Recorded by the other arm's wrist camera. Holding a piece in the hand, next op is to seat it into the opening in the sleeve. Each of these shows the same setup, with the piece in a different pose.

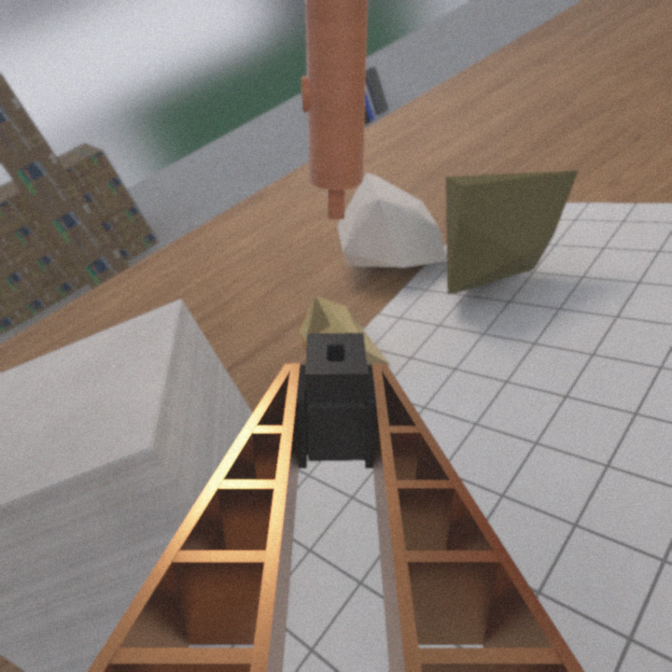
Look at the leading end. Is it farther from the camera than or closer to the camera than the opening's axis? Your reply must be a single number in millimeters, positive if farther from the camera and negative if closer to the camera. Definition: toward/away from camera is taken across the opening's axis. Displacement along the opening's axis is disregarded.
0.0
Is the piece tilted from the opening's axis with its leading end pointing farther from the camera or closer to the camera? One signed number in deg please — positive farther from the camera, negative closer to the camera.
0
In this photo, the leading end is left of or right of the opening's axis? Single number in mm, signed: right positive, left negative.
0.0
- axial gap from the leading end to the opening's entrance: 29.0 mm

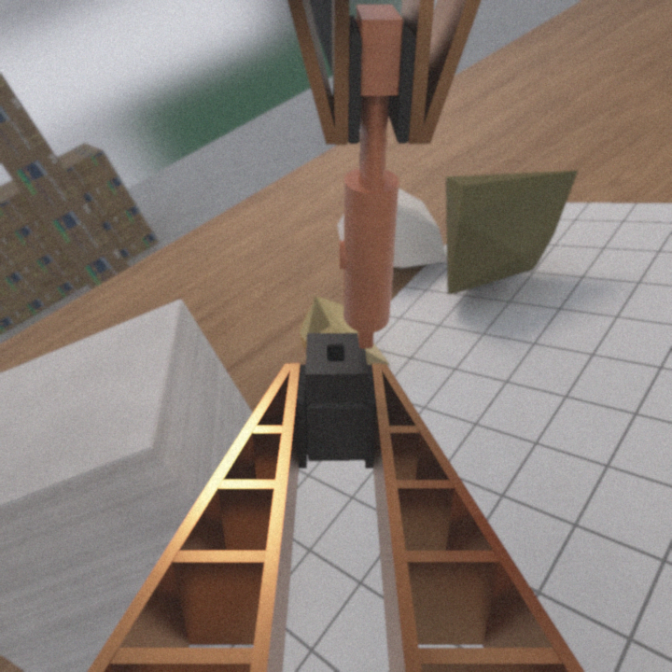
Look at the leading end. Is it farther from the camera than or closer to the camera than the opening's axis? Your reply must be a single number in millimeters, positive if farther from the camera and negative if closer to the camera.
0.9
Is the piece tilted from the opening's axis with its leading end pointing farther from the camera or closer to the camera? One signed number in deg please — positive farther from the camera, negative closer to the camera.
5
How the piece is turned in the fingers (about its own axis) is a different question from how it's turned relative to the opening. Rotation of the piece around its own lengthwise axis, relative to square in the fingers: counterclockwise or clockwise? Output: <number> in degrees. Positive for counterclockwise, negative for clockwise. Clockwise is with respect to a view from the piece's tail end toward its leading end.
0
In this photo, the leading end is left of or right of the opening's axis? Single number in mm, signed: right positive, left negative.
5.9
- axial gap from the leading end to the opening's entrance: 2.4 mm

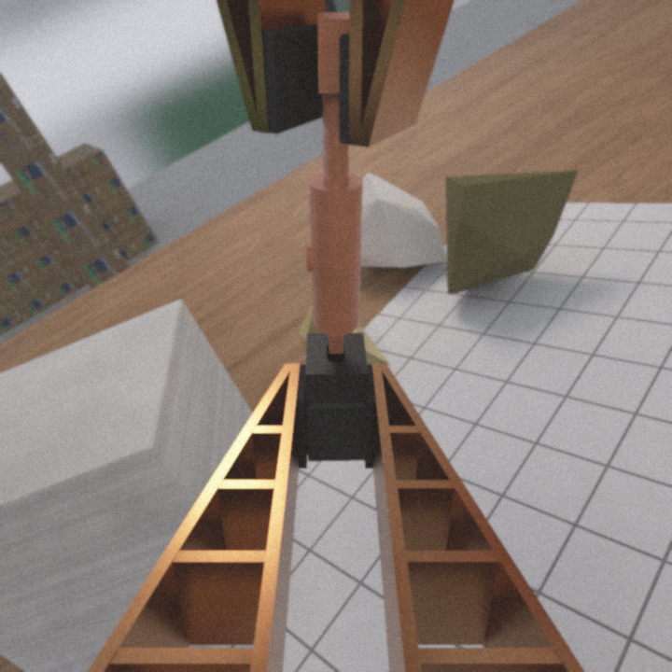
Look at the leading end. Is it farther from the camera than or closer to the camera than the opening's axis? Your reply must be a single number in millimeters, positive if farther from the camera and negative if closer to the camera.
-0.1
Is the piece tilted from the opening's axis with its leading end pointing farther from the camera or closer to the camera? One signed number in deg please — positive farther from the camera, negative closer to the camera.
0
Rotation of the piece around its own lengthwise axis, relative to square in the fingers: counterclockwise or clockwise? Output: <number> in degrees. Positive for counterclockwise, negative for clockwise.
30
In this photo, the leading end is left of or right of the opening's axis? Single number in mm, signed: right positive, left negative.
0.0
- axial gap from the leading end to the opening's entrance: 1.6 mm

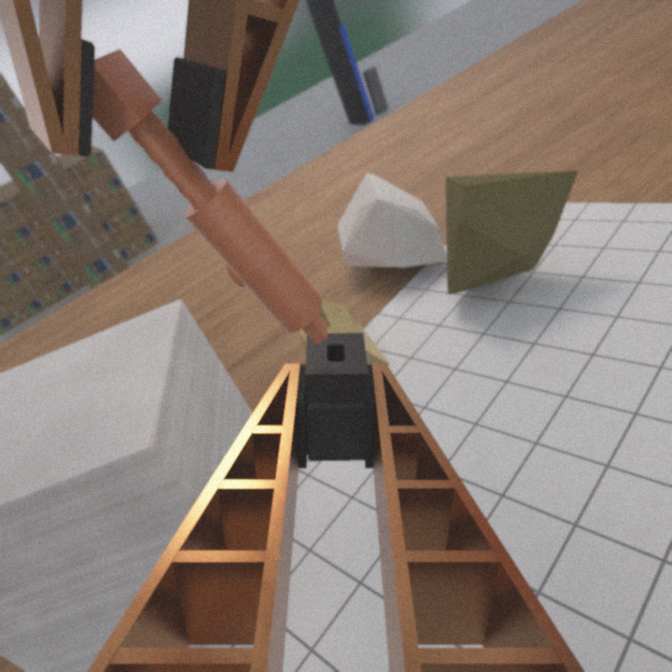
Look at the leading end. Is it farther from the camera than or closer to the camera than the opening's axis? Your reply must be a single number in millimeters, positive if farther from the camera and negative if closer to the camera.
-2.0
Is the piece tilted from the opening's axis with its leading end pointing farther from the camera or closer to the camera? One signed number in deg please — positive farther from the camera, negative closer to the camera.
1
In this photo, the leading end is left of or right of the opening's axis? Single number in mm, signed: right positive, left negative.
-2.8
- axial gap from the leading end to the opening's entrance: 5.5 mm
